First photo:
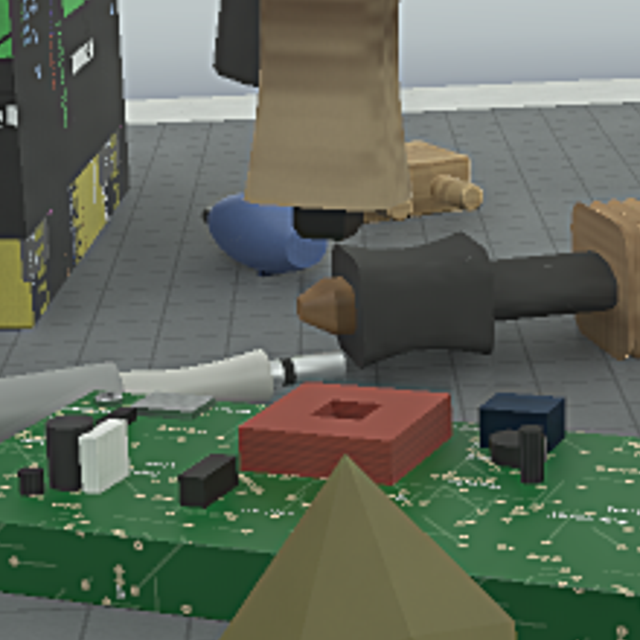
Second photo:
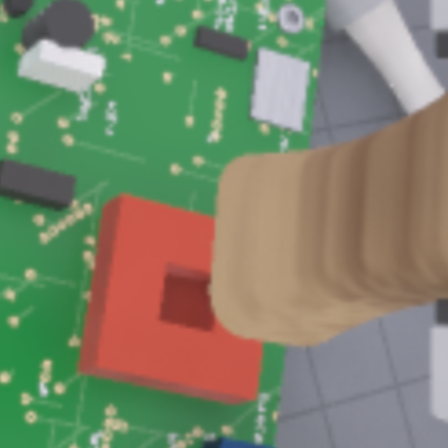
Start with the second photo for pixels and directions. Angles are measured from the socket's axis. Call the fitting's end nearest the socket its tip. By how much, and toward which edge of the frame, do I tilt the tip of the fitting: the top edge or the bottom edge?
3° toward the bottom edge

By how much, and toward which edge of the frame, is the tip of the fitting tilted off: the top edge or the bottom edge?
3° toward the top edge

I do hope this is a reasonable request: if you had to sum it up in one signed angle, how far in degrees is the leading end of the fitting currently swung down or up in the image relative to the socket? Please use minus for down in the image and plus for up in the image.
+3°

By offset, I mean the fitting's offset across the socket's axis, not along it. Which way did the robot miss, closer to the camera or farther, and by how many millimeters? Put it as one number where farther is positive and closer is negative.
-3 mm

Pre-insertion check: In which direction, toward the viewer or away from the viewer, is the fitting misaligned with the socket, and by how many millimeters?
Toward the viewer, 3 mm

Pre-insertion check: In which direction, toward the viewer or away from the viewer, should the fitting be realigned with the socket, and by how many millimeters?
Away from the viewer, 3 mm

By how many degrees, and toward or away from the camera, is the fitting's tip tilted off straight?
2 degrees, toward the camera.

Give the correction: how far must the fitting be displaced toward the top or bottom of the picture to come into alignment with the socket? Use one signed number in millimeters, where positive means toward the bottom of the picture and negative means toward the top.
+2 mm

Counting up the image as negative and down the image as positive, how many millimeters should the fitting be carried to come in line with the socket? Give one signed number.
+2 mm

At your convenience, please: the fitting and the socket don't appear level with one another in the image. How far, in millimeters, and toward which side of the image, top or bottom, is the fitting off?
Toward the top, 2 mm
